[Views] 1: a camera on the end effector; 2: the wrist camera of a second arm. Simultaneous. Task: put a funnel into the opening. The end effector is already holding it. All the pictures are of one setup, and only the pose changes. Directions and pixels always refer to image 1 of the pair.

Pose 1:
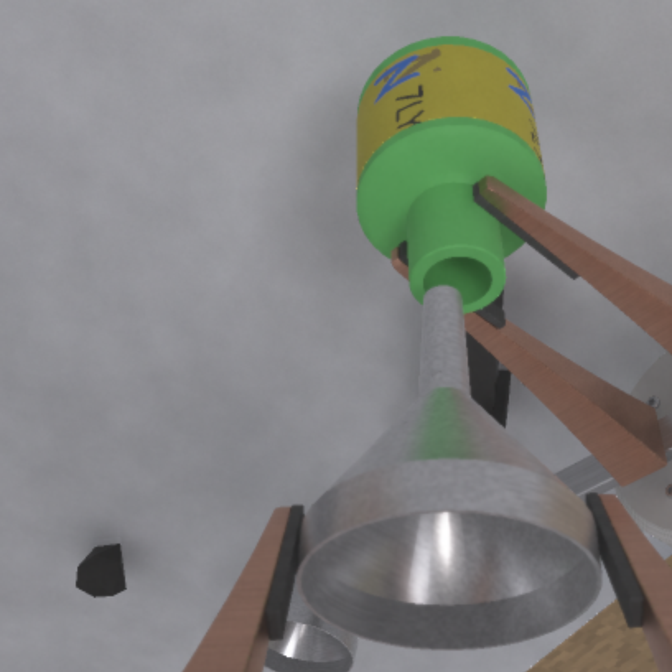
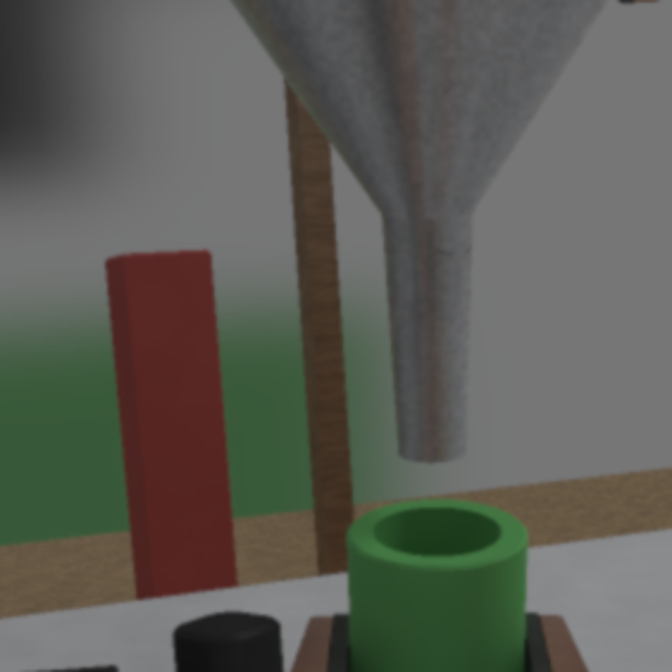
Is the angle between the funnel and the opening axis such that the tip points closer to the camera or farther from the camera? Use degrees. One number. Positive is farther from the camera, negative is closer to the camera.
0
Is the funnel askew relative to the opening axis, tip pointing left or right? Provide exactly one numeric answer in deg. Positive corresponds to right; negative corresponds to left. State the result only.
2
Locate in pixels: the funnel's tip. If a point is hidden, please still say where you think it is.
(442, 299)
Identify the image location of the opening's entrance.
(457, 282)

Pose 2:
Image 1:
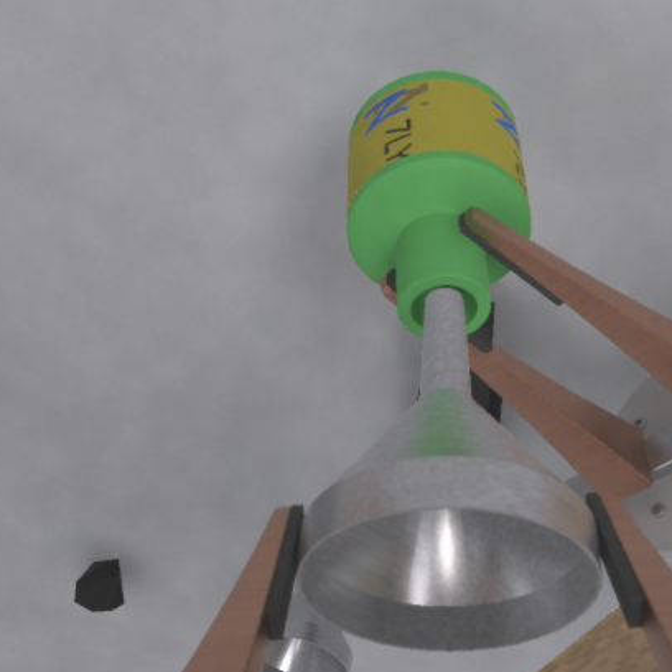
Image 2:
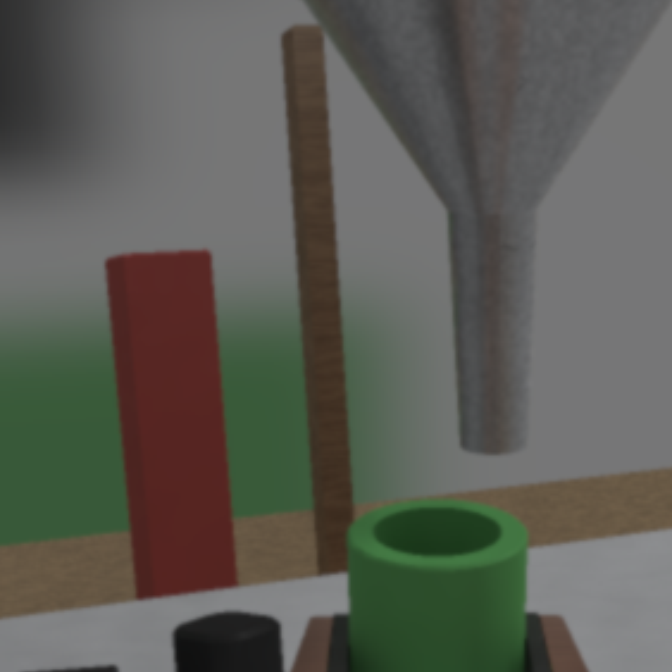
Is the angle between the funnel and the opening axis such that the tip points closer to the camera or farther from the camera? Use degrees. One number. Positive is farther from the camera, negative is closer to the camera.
1
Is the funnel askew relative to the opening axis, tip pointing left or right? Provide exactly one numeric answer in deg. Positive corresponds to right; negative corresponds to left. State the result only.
2
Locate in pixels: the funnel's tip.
(444, 302)
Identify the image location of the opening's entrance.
(444, 309)

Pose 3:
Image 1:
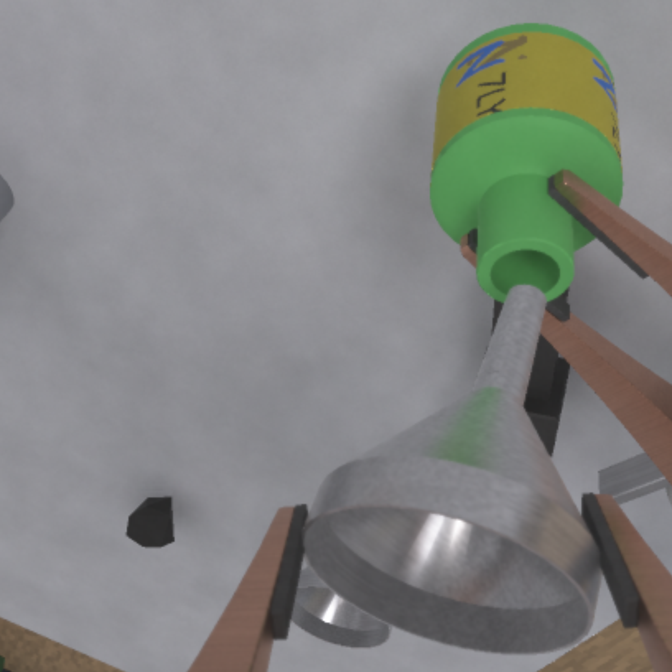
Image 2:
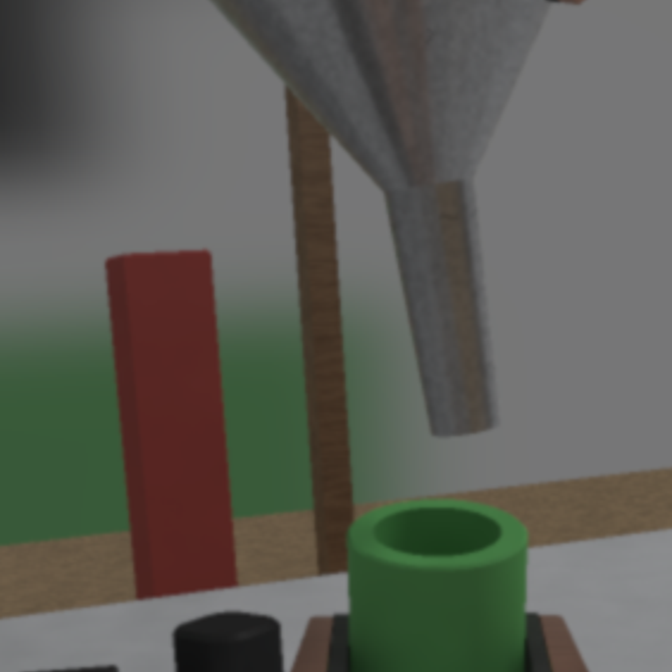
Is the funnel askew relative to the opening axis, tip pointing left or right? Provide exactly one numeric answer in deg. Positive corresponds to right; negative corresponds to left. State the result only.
12
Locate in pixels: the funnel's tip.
(526, 298)
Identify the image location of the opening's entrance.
(524, 274)
